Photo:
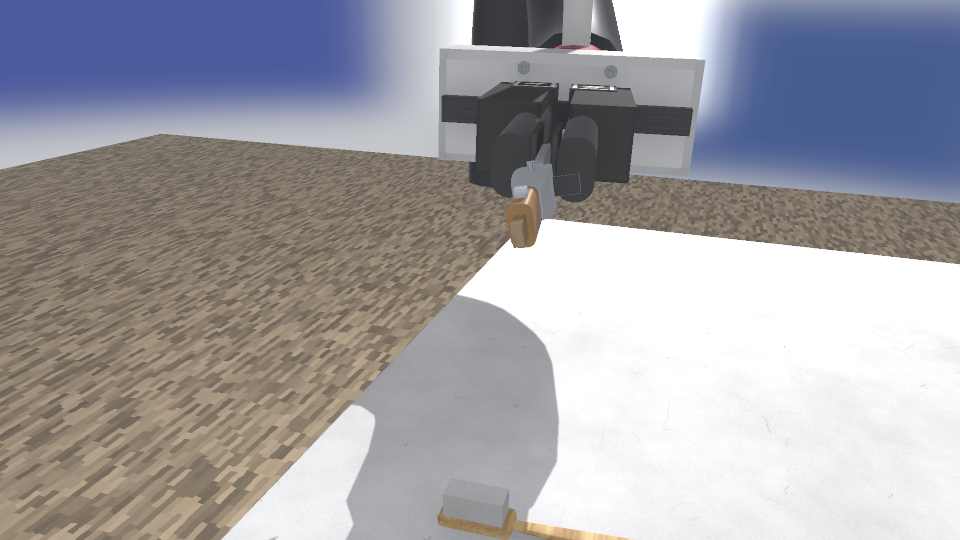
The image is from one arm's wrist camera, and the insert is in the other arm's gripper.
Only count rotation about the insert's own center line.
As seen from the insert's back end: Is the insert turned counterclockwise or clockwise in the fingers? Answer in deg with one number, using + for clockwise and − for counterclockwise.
11
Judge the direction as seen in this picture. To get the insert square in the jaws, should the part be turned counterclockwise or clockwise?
Clockwise
